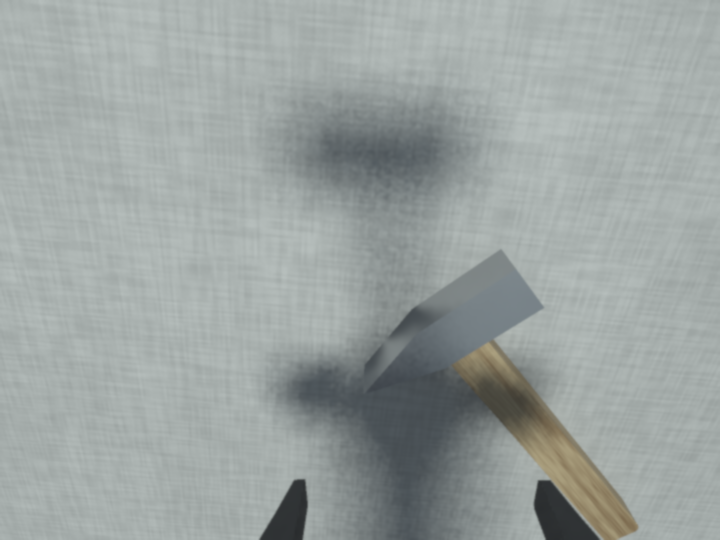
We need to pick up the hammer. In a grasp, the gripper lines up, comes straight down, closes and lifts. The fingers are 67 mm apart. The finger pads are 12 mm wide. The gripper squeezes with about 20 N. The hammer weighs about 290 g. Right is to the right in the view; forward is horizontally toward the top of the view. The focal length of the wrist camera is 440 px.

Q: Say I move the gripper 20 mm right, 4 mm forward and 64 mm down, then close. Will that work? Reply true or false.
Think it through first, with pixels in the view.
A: Open fingertips: (373, 354) and (533, 353)
Their height above the table: 27 mm
Way in: clear.
Between the pads: nothing. They close 5 mm short of it.
Answer: false

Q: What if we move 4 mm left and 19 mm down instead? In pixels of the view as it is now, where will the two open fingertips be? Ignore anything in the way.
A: (302, 442) and (504, 442)

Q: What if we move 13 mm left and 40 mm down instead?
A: (287, 398) and (464, 398)

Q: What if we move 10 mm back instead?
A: (308, 513) and (530, 514)
